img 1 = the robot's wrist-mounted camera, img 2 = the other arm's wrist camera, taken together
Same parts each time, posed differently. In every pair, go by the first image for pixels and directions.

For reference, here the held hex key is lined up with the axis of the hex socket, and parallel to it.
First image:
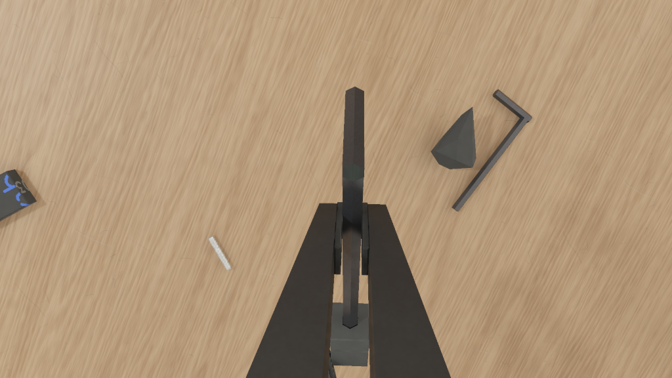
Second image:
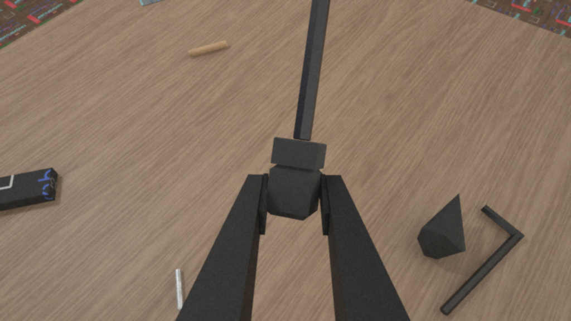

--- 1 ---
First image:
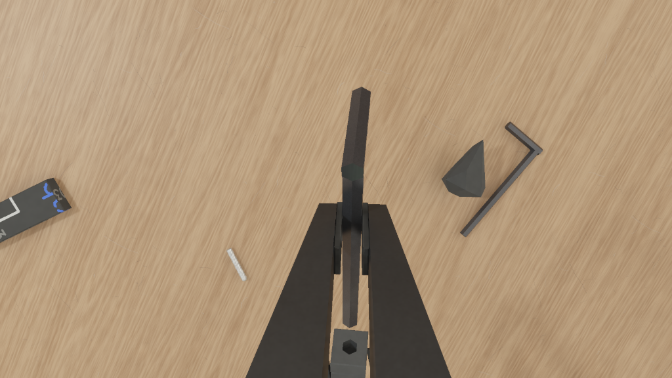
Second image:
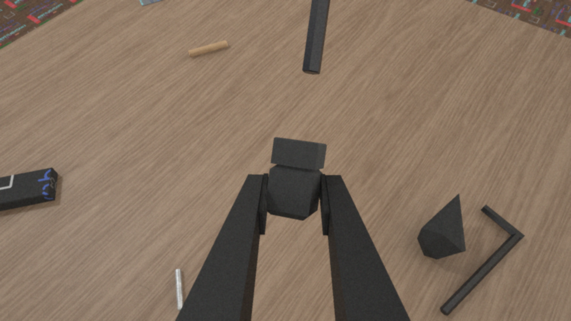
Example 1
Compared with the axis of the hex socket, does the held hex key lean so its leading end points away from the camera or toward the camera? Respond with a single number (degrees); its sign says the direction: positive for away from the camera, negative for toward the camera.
-0.1
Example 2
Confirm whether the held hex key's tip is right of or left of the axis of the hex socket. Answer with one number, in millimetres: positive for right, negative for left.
-0.1
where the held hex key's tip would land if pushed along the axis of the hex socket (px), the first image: x=349, y=346
